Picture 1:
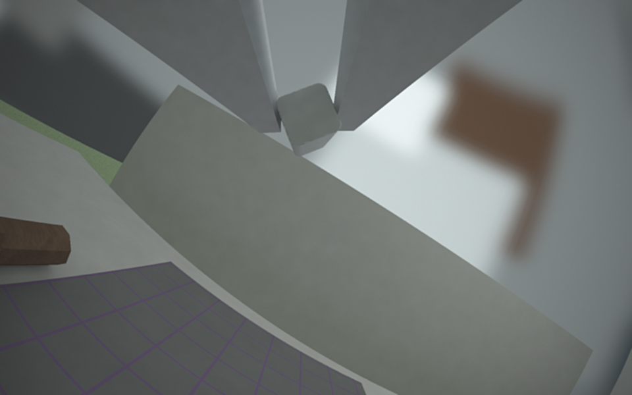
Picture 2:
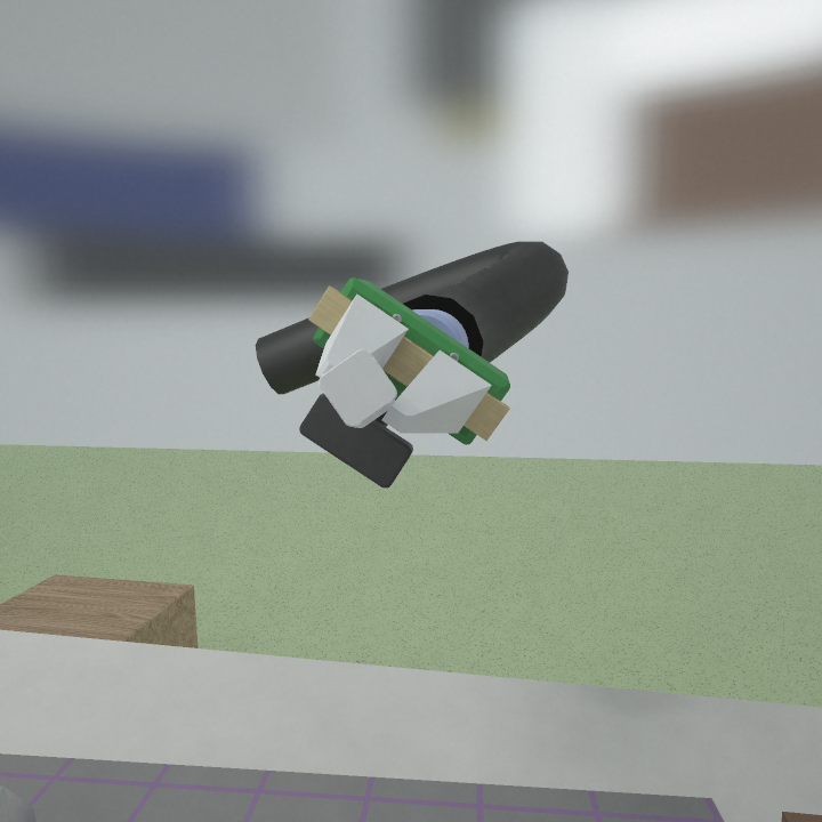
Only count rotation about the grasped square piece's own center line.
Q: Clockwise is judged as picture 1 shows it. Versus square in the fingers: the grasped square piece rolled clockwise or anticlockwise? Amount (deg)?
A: anticlockwise, 20.5°
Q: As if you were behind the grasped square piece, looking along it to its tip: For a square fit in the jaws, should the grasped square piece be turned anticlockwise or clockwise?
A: clockwise
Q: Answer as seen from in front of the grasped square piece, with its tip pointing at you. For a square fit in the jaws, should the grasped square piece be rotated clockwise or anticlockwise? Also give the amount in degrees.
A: anticlockwise, 20.5°
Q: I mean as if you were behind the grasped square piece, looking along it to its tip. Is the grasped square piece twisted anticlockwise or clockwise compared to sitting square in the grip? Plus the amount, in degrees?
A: anticlockwise, 20.5°
